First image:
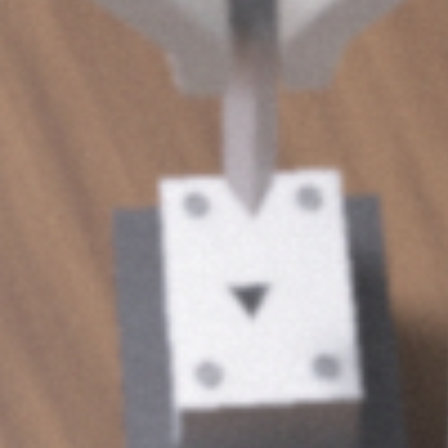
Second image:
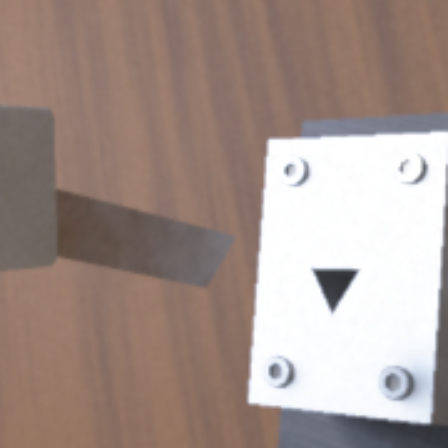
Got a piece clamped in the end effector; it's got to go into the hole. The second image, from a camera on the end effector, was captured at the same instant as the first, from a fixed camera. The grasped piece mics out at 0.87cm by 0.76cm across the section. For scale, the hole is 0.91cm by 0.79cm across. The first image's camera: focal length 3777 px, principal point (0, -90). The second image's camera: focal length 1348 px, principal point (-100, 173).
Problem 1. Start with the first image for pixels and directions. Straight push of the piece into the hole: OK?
Yes. It's lined up and straight, so slide it straight in.
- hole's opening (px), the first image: (250, 296)
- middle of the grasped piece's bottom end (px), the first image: (251, 196)
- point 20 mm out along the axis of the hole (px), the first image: (250, 241)
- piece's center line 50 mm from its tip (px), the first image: (252, 39)
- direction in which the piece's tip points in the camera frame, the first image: [0.05, 0.55, 0.83]
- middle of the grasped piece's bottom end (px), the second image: (209, 253)
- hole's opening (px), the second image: (334, 283)
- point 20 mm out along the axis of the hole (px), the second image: (267, 267)
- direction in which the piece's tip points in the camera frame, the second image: [0.72, 0.18, 0.67]
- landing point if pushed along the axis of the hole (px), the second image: (334, 283)
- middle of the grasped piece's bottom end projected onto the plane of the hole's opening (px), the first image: (250, 296)
